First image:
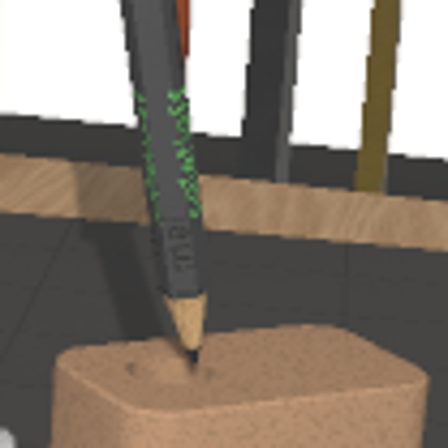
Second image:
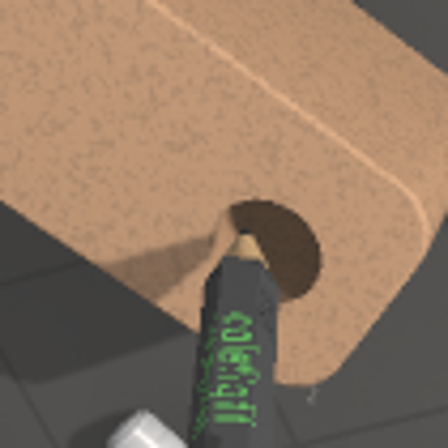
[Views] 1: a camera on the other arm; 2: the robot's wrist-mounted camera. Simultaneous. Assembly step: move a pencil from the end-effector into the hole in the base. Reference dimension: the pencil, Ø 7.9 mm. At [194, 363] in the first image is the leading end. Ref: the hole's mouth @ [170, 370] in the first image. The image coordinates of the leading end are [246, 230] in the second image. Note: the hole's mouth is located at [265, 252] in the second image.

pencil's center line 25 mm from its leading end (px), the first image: [175, 212]
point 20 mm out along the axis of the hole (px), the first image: [180, 242]
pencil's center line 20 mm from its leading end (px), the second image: [239, 319]
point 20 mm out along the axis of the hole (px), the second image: [215, 324]
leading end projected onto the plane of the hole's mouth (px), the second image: [249, 226]
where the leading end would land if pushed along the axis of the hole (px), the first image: [193, 371]
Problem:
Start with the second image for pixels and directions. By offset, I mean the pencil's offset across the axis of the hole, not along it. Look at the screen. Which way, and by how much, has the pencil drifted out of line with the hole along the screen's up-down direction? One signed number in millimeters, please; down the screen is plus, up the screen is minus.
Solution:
-3 mm
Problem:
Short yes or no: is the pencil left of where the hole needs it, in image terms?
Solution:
Yes
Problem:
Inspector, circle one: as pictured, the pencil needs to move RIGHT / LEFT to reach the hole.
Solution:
Right
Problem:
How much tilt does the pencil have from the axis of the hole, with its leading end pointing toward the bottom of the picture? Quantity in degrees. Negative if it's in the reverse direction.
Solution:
-7
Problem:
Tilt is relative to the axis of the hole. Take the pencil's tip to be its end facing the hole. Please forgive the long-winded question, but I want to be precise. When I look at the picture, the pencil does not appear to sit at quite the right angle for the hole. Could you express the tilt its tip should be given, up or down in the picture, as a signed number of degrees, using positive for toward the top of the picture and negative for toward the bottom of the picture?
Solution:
-7°
